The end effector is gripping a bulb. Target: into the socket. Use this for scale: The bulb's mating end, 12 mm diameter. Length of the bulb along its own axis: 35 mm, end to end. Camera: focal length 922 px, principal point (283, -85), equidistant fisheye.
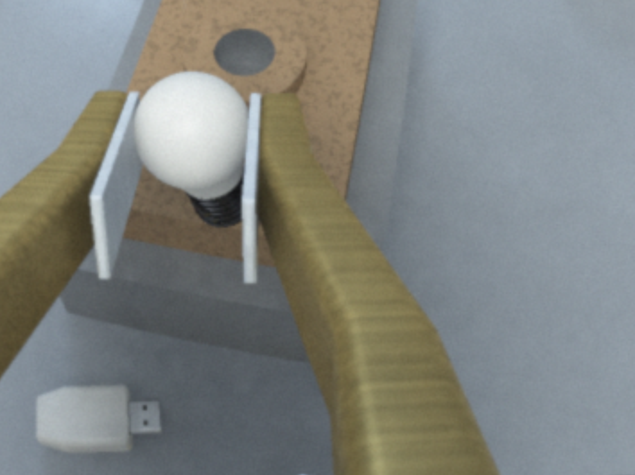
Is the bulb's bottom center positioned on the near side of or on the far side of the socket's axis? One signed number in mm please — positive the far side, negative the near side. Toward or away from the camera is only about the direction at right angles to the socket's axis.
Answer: -39.7
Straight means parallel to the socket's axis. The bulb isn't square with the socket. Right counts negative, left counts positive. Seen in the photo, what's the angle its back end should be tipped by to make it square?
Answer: -10°
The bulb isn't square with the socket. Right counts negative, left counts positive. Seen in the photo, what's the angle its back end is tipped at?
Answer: 10°
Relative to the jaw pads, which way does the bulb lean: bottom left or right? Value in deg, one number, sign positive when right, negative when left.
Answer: 10
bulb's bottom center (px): (225, 201)
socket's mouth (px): (244, 51)
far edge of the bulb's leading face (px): (223, 176)
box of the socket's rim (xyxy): [213, 28, 275, 75]
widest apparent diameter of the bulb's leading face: 61 px
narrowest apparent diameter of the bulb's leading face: 51 px
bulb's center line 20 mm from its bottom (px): (199, 146)
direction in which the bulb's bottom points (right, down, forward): [0.17, 0.72, 0.67]
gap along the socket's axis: 3.7 mm
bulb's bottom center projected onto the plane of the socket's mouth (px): (226, 211)
